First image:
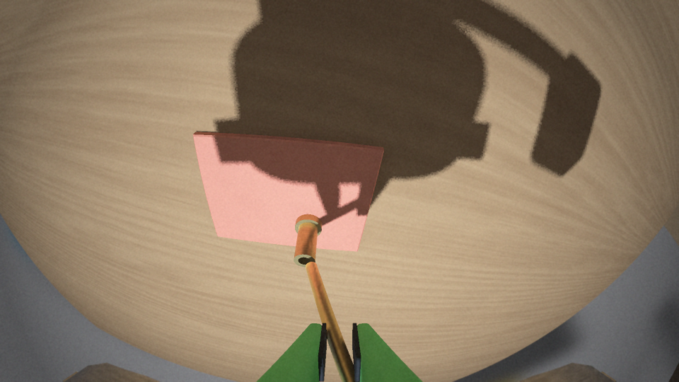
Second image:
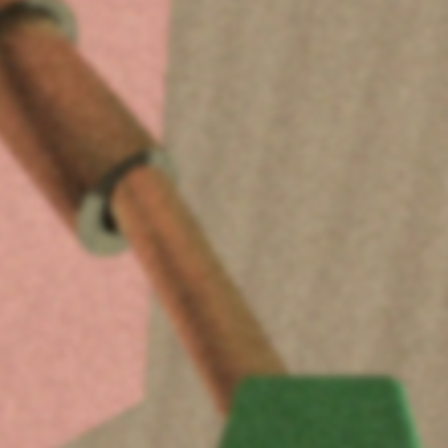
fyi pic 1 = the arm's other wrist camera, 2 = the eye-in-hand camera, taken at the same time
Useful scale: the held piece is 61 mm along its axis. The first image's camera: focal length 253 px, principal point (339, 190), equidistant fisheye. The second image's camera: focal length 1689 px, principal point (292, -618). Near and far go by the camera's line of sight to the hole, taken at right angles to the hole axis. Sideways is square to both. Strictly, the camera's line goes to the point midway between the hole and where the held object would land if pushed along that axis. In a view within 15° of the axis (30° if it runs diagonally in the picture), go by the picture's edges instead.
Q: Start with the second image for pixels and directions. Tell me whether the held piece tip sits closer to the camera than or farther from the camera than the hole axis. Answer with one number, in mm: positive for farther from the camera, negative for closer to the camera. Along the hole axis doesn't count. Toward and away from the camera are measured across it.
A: -3.2
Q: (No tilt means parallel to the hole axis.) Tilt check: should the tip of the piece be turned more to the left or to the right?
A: left
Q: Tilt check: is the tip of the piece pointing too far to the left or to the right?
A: right
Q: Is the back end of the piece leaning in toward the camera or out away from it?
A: toward
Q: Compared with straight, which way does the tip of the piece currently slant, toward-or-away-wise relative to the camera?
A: Away from the camera
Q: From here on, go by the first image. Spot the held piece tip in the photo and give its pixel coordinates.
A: (311, 266)
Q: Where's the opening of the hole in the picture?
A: (304, 261)
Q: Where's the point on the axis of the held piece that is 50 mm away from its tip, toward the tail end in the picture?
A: (342, 360)
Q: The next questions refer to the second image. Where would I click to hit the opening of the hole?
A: (129, 203)
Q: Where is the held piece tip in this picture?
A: (142, 197)
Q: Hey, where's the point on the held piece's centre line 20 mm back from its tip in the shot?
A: (221, 334)
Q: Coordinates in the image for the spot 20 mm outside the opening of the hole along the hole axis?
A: (266, 371)
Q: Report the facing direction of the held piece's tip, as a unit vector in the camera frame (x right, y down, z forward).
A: [-0.36, -0.05, 0.93]
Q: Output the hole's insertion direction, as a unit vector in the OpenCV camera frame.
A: [-0.60, -0.28, 0.75]
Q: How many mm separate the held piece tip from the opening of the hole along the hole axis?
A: 2.9 mm
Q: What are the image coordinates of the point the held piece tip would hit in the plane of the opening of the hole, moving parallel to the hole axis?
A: (124, 174)
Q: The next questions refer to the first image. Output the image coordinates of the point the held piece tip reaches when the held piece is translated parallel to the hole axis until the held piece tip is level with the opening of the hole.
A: (311, 260)
